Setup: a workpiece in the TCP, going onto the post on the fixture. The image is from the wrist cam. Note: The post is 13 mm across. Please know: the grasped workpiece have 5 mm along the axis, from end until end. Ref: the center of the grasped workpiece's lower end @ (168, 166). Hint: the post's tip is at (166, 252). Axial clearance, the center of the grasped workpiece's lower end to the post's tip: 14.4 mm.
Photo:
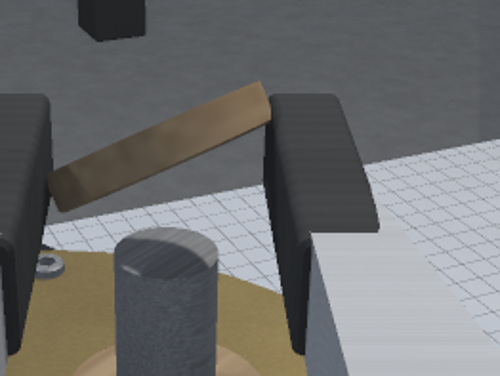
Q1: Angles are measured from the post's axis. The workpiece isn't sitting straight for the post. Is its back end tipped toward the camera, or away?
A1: Away
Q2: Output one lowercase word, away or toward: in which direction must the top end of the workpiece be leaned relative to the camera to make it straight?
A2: toward
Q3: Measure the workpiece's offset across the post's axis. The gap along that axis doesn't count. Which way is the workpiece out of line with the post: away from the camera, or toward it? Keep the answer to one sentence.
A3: It is out of line toward the camera.
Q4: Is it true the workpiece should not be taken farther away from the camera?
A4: No
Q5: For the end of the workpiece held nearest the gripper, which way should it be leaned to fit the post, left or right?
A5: right
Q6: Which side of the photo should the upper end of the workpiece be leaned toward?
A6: The right.
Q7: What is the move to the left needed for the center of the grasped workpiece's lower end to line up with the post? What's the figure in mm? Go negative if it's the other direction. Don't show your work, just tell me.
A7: 0.2
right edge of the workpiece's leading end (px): (275, 119)
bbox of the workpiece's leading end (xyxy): [60, 119, 276, 214]
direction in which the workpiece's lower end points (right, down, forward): [0.40, 0.92, 0.01]
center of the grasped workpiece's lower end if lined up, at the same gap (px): (166, 145)
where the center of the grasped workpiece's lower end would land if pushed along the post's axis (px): (168, 276)
